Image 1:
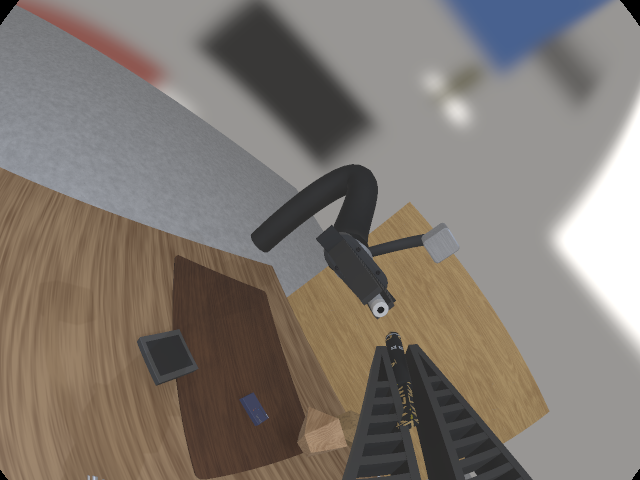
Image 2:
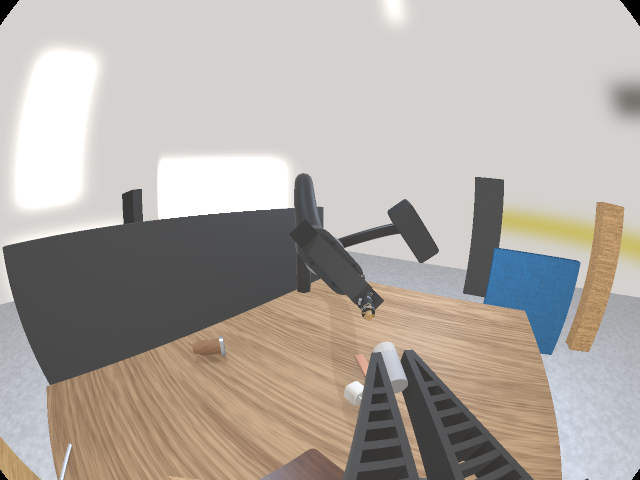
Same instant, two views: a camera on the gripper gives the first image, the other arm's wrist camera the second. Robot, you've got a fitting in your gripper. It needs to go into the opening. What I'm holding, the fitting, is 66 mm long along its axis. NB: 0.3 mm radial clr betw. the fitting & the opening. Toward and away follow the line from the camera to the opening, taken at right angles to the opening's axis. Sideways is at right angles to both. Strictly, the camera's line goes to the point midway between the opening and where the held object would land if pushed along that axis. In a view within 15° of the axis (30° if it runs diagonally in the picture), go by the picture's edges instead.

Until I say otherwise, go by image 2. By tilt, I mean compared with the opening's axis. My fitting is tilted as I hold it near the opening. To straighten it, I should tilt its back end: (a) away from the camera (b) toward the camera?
b
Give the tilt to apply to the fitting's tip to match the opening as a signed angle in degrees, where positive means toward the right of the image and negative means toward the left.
+4°
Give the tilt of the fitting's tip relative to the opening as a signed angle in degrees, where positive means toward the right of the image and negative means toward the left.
-4°
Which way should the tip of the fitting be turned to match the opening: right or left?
Right
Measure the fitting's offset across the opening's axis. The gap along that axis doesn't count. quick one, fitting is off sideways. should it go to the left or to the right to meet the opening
to the right
